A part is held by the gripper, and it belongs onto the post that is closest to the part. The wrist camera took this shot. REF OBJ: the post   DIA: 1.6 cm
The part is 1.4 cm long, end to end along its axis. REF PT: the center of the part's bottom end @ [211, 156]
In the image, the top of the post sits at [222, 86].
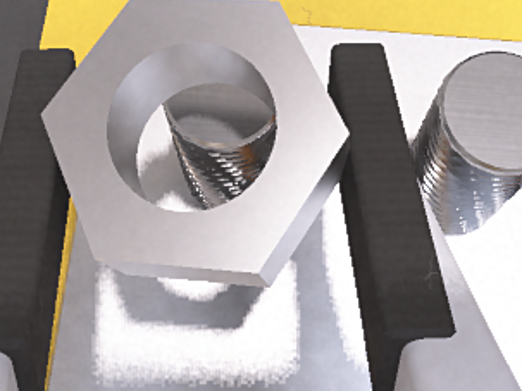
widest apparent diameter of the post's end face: 117 px
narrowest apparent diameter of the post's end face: 111 px
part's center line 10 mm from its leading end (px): [196, 133]
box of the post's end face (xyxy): [164, 31, 280, 143]
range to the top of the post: 11.6 cm
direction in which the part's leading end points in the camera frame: [0.12, 0.42, 0.90]
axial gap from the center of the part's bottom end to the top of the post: 11.2 mm
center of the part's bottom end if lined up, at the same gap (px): [218, 53]
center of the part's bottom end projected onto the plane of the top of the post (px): [216, 180]

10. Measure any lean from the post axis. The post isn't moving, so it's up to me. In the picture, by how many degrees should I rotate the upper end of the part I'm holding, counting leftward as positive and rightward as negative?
-5.2°

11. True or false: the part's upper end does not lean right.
true

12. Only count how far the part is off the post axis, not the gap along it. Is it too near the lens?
Yes

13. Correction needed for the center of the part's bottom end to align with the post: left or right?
right

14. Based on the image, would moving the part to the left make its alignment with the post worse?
Yes
